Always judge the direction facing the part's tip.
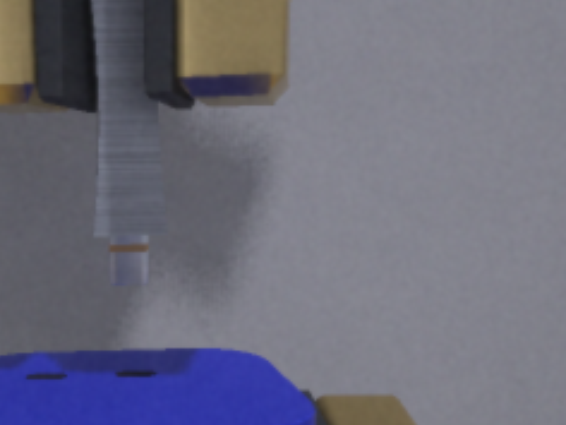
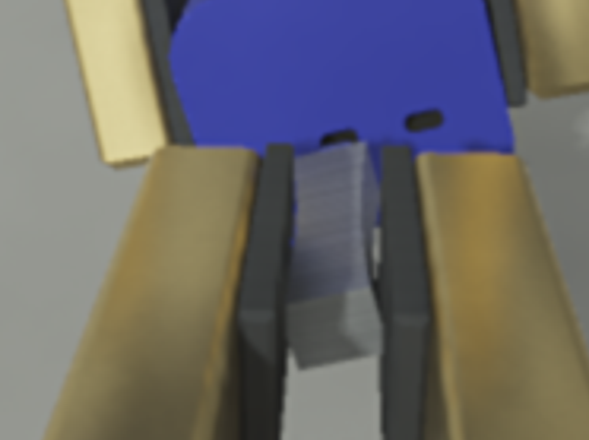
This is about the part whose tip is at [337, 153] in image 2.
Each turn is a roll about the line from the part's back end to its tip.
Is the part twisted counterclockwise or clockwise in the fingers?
Clockwise

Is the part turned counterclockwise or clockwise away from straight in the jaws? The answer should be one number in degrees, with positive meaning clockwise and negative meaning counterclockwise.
+16
